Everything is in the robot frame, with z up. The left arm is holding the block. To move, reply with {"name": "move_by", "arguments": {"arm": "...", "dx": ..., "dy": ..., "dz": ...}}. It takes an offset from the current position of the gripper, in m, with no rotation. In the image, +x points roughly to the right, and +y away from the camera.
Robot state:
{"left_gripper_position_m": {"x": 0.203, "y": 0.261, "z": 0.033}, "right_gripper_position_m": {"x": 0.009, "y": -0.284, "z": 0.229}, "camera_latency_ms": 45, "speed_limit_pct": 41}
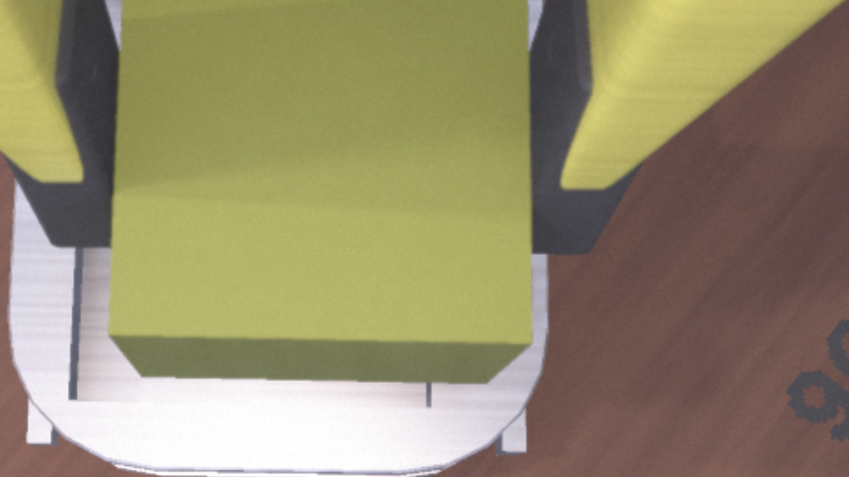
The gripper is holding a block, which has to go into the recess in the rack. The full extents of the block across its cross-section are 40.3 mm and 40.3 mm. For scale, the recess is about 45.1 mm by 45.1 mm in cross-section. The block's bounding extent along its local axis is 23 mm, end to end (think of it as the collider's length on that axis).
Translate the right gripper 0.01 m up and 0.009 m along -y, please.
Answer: {"name": "move_by", "arguments": {"arm": "right", "dx": 0.000, "dy": -0.009, "dz": 0.010}}
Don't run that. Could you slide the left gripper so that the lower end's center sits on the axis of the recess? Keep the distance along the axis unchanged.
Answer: {"name": "move_by", "arguments": {"arm": "left", "dx": -0.008, "dy": 0.001, "dz": 0.000}}
